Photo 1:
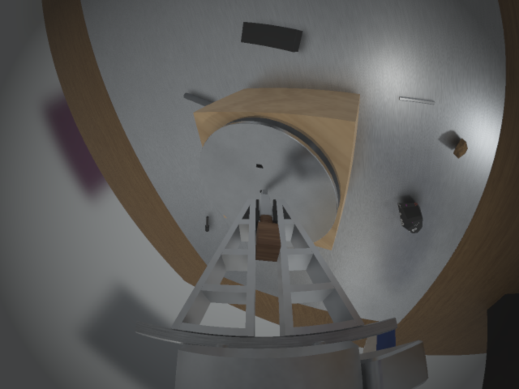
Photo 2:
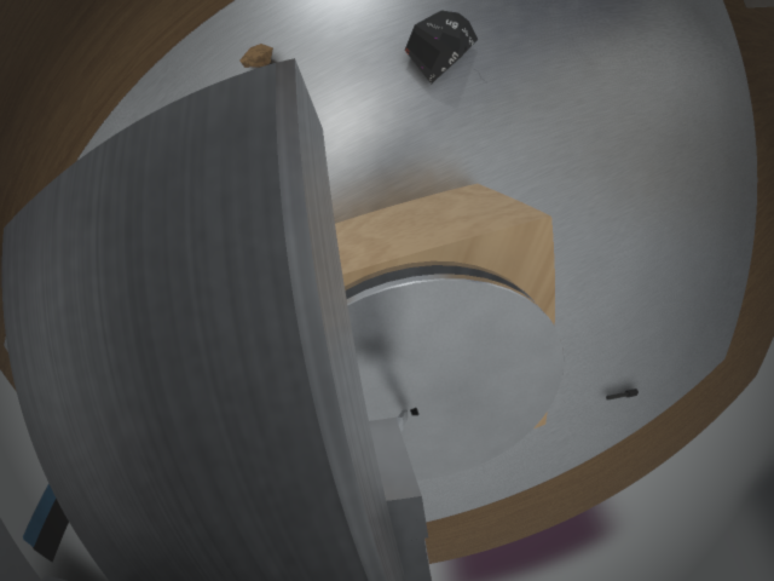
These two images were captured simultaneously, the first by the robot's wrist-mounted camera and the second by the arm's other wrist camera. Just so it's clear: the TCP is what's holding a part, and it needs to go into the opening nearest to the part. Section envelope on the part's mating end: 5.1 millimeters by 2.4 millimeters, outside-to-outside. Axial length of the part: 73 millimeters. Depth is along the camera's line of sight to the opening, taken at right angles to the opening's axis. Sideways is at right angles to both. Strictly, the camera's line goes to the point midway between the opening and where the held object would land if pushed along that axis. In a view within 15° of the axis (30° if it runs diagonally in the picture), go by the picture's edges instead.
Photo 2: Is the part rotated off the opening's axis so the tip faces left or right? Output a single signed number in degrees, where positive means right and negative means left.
18.3
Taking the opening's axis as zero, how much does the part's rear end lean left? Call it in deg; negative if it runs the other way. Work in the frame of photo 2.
18.3
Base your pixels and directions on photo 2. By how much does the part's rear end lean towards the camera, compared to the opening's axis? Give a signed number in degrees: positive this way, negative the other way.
26.7
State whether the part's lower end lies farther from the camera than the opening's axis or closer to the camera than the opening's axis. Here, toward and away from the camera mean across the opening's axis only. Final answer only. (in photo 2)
Closer
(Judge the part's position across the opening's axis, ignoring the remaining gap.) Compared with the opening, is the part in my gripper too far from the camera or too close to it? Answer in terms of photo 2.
It's too close to the camera.
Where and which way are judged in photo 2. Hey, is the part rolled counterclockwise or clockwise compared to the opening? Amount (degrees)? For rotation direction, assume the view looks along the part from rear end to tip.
Hard to tell from this view: probably between 31.0° clockwise and 7.0° counterclockwise. A closer look or another angle would help.
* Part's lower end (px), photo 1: x=264, y=190
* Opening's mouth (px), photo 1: x=262, y=191
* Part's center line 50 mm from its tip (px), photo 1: x=266, y=226
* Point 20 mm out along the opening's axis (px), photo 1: x=250, y=208
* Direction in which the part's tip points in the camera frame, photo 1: [0.00, -0.43, 0.90]
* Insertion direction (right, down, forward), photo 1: [0.45, -0.61, 0.65]
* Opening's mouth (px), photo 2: x=414, y=412
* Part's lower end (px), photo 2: x=406, y=411
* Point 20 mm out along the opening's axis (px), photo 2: x=420, y=450
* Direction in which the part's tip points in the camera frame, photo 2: [0.33, -0.05, 0.94]
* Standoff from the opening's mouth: 1 mm
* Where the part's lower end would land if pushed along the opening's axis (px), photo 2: x=406, y=410
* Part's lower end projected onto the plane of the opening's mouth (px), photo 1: x=264, y=189
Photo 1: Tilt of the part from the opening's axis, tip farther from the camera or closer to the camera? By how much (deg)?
Farther, 28.5°
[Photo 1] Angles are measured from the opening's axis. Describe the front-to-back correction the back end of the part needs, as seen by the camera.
Leaning away from the camera
